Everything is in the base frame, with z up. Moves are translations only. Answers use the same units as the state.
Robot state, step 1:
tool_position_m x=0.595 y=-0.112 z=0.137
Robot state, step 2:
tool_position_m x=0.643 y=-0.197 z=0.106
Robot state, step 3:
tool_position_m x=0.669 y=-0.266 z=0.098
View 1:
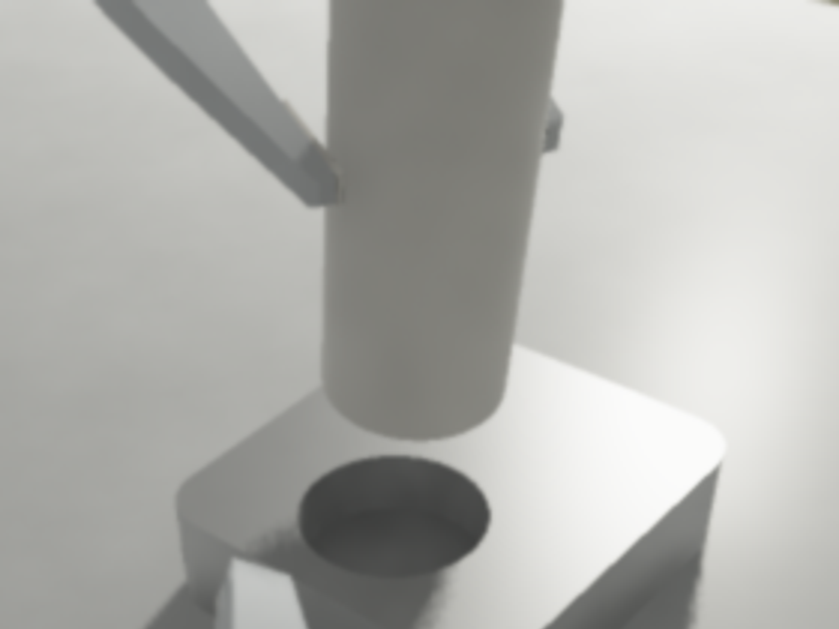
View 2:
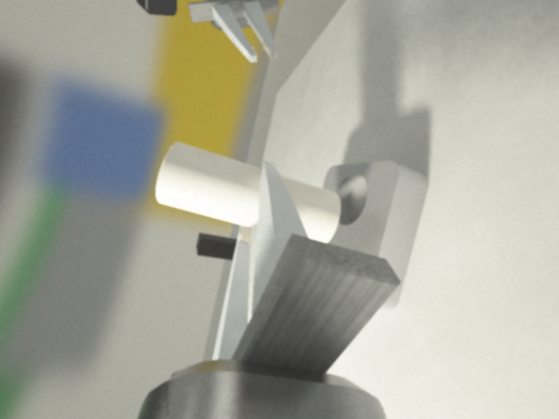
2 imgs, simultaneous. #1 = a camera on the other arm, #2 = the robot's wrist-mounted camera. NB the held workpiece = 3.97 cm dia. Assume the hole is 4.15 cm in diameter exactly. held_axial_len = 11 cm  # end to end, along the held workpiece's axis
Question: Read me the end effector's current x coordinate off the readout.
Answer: 0.669
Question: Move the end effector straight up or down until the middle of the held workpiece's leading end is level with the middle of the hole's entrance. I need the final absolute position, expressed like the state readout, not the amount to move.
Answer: x=0.669 y=-0.266 z=0.077
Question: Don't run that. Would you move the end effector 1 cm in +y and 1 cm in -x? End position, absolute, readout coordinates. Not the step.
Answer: x=0.659 y=-0.256 z=0.098
